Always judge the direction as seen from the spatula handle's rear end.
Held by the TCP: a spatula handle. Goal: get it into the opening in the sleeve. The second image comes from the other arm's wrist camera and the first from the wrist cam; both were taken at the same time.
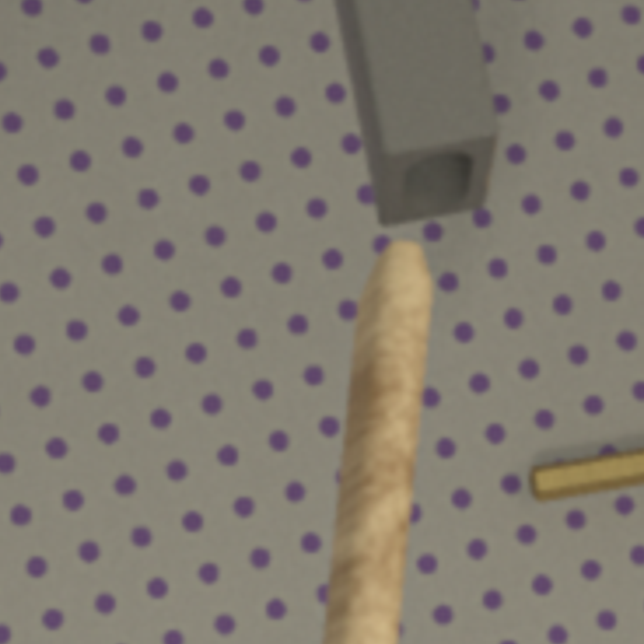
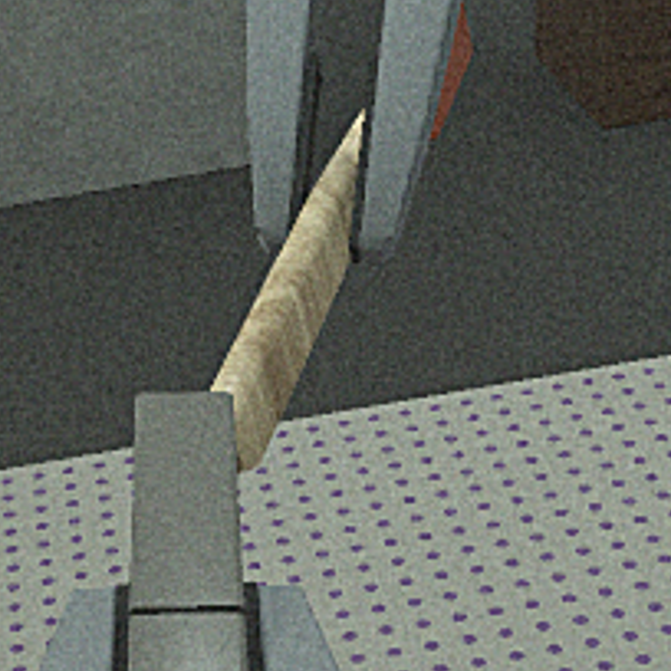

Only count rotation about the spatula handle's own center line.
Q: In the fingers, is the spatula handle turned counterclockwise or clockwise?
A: clockwise
